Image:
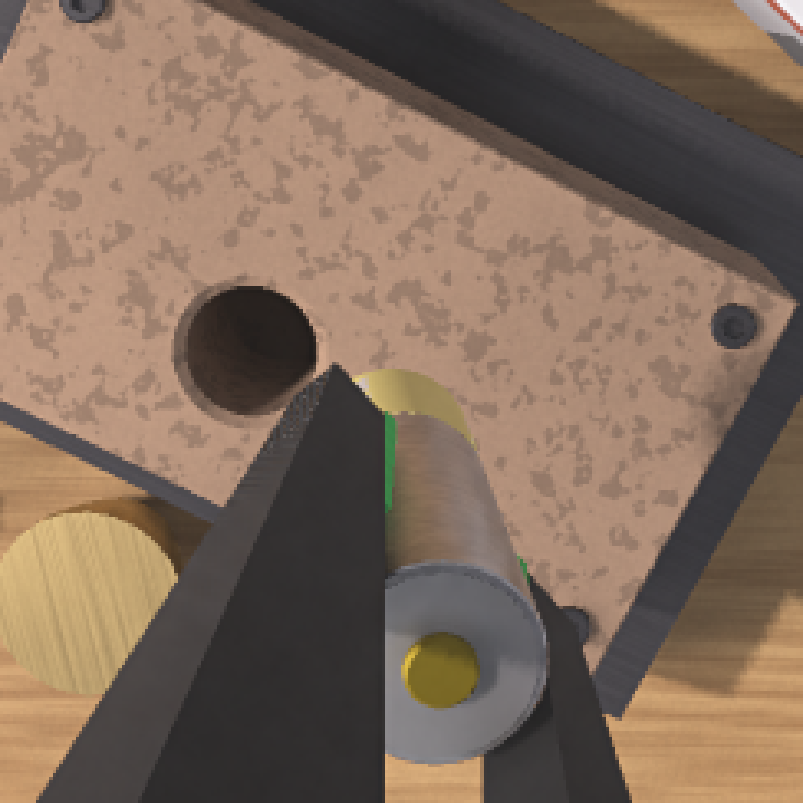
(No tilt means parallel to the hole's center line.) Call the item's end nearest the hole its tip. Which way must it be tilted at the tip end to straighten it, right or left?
right
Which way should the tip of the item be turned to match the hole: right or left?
Right
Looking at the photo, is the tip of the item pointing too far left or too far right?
It's pointing too far left.
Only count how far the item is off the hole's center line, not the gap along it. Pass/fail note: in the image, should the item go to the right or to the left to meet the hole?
To the left
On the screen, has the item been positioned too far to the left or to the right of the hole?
It has been positioned too far to the right.
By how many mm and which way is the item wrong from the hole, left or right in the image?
18.4 mm right
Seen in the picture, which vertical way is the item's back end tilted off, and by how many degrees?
Down, 3°
